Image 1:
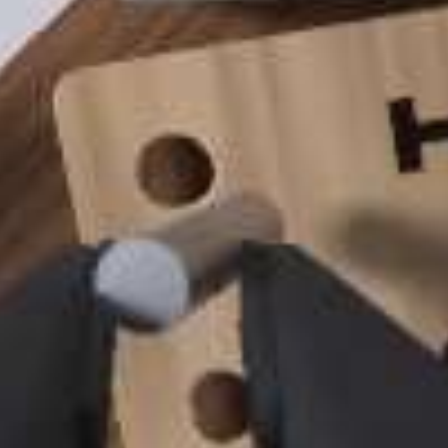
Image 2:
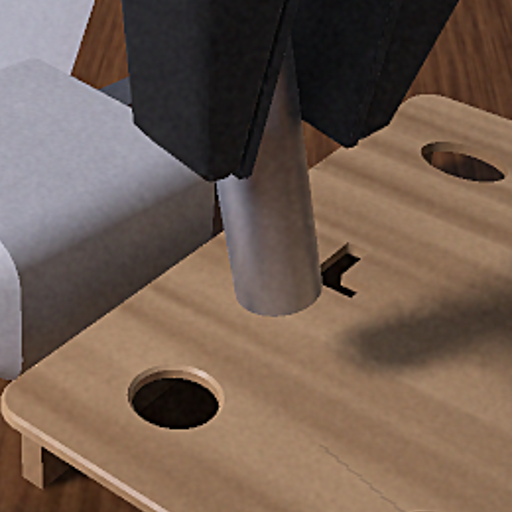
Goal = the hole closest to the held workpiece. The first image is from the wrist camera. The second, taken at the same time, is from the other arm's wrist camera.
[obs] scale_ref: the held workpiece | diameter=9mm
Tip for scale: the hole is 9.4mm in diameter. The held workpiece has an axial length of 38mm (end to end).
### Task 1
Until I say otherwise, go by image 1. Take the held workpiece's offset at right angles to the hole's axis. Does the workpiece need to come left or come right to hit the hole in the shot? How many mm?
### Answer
Left, 10 mm
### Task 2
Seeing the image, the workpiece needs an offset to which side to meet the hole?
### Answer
The left
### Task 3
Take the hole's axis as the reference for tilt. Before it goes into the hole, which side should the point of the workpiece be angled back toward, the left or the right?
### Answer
It should be angled back toward the left.
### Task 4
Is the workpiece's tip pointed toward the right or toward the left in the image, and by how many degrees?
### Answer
Toward the right, 10°
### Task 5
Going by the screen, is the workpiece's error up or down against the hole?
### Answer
The error is down on the screen.
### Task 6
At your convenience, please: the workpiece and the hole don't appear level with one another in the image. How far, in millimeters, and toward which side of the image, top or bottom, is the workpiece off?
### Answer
Toward the bottom, 4 mm
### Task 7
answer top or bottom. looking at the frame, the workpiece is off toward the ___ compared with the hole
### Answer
bottom
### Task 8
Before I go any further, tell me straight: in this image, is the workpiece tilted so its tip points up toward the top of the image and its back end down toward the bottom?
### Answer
No
